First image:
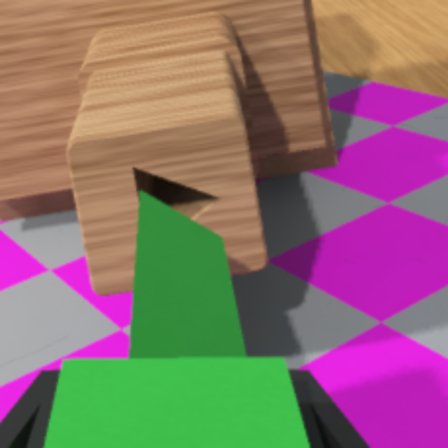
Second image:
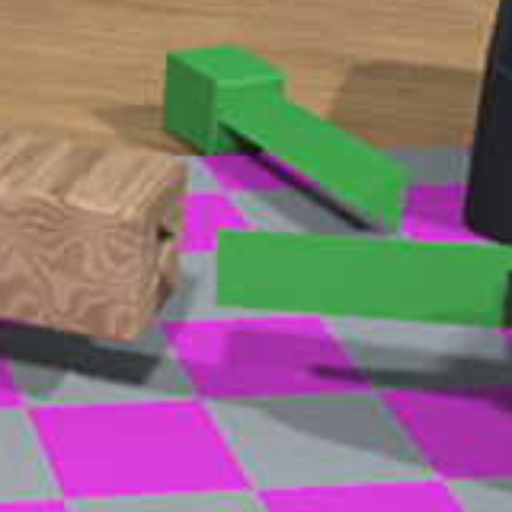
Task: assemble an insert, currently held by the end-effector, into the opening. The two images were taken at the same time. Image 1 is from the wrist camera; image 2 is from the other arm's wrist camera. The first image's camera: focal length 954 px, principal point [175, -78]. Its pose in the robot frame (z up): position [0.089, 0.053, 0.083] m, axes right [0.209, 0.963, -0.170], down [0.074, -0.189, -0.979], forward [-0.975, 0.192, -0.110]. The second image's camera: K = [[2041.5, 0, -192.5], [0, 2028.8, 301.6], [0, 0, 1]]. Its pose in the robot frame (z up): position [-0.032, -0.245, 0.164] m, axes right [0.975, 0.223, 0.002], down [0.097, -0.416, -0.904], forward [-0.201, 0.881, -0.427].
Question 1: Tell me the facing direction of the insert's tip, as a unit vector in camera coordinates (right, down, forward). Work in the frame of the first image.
[-0.02, -0.01, 1.00]
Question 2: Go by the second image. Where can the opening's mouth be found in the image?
[161, 252]
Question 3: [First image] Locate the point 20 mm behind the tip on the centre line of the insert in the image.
[169, 296]
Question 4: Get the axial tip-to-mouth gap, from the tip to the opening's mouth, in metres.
0.010
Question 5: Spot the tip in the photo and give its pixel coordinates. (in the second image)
[221, 262]
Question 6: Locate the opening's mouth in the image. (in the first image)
[167, 207]
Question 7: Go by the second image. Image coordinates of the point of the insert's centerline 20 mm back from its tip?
[345, 271]
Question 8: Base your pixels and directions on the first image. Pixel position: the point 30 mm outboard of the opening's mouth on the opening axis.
[165, 313]
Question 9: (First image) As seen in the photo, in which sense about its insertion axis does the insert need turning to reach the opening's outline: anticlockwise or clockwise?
anticlockwise
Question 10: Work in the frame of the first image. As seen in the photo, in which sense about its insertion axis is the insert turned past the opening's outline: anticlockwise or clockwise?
clockwise
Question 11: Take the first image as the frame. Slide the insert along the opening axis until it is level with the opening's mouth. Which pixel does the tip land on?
[168, 207]
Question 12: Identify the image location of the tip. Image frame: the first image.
[167, 237]
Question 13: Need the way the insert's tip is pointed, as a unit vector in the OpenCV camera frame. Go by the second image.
[-0.92, -0.08, 0.40]
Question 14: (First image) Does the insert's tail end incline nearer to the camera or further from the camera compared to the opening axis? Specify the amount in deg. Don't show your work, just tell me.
6° nearer
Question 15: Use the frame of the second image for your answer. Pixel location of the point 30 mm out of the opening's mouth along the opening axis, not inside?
[343, 284]
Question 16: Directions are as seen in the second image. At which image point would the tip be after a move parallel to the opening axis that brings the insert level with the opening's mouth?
[161, 251]
